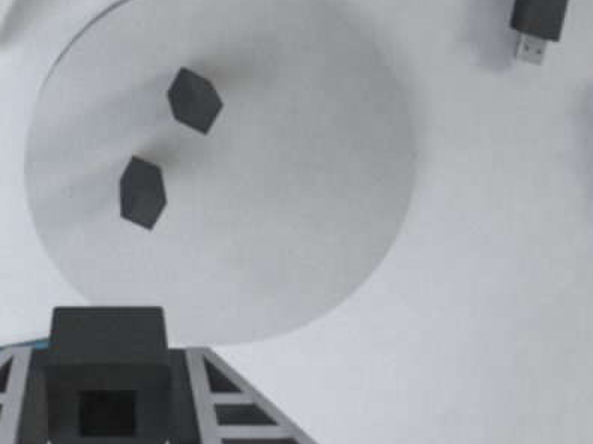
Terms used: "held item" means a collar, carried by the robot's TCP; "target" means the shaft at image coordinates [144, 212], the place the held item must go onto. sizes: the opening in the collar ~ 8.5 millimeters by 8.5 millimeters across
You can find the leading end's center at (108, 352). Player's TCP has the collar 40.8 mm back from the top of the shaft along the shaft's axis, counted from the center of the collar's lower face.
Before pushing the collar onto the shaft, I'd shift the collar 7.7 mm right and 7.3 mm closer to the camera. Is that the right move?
Not yet. Twist the collar 26 deg clockwise, as seen from its rear end. Then make that move, and slide it straight on.
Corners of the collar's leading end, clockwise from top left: (52, 304), (164, 304), (160, 396), (56, 396)
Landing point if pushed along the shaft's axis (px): (108, 246)
